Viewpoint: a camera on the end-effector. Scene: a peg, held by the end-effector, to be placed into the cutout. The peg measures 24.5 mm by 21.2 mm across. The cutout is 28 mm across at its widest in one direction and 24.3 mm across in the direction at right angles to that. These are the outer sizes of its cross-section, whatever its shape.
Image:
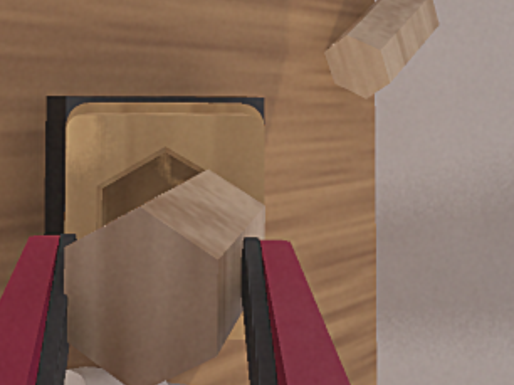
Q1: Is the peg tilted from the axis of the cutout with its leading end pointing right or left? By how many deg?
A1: 16° right

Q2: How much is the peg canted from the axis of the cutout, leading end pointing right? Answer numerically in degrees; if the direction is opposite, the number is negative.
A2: +16

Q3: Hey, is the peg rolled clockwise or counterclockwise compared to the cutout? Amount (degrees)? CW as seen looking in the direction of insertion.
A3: 1° clockwise

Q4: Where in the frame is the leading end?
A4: (207, 235)

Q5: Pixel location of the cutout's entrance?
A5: (164, 226)

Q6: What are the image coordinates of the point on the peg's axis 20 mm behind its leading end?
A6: (180, 260)

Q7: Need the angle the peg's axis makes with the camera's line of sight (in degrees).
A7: 17

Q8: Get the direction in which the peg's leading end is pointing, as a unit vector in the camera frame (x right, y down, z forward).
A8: [0.27, 0.04, 0.96]

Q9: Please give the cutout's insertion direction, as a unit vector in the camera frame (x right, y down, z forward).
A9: [0.00, 0.06, 1.00]

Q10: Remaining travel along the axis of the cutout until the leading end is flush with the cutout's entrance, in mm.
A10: Can't tell exactly when looking along the axis: roughly 0 to 13 mm. A look from the side would help.

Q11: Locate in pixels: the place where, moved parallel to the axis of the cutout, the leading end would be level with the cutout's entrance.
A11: (206, 231)

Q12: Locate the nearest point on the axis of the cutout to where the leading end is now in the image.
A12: (165, 230)
